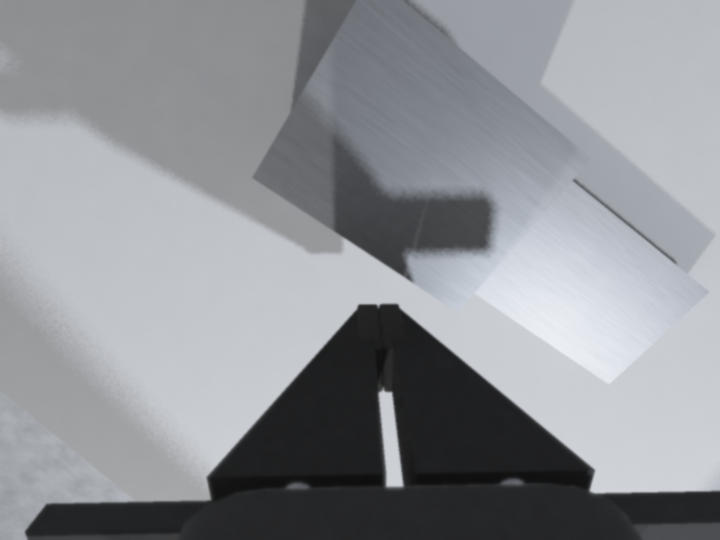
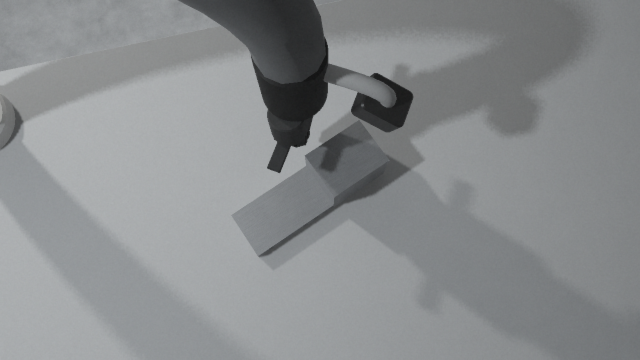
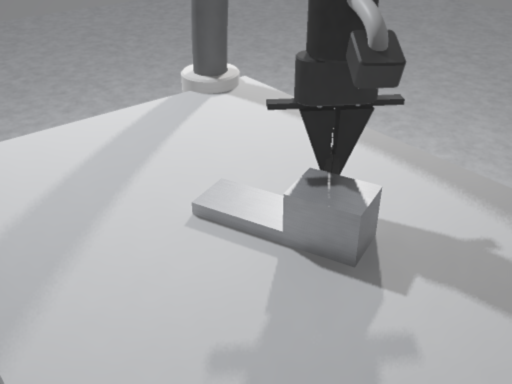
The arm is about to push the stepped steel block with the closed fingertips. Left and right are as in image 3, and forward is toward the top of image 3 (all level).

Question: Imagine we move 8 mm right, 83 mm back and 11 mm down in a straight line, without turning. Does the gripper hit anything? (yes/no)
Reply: yes
